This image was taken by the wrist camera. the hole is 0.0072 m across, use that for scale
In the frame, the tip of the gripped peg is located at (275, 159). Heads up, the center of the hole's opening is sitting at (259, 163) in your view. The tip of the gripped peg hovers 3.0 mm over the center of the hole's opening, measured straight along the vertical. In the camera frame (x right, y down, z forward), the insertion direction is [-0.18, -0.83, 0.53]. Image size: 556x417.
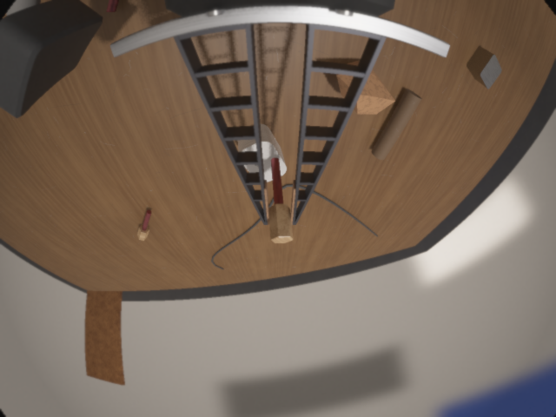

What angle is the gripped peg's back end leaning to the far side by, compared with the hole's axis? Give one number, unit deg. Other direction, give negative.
8
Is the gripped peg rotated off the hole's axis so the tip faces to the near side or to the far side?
Near side
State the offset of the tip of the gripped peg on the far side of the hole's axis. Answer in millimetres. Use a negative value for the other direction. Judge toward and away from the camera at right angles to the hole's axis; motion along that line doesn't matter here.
-3.1
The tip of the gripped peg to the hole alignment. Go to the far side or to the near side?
Far side
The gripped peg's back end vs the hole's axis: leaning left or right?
Left
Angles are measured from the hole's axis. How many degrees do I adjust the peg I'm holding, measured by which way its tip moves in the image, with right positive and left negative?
-6°
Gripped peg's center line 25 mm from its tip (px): (277, 187)
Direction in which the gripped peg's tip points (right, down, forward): [-0.08, -0.91, 0.41]
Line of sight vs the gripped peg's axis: 51 deg
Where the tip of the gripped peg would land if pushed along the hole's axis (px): (274, 157)
